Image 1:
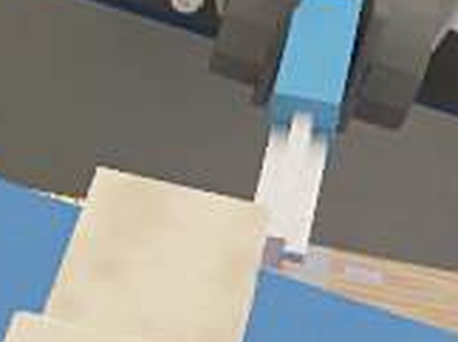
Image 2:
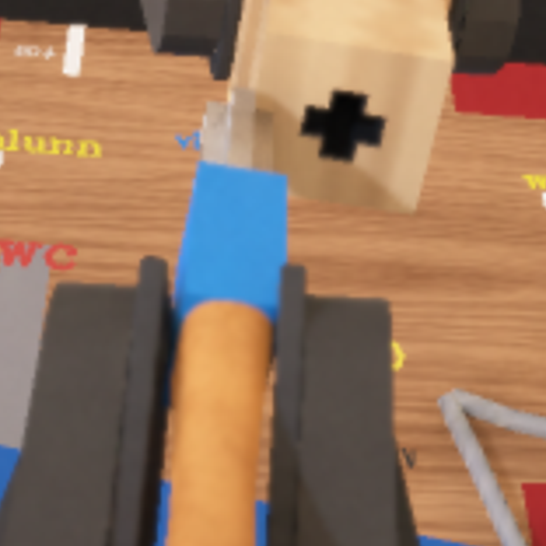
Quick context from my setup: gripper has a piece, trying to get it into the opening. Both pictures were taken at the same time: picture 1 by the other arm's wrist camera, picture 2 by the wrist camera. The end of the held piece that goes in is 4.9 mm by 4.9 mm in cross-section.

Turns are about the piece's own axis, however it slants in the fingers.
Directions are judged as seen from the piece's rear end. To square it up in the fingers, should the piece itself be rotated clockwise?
no
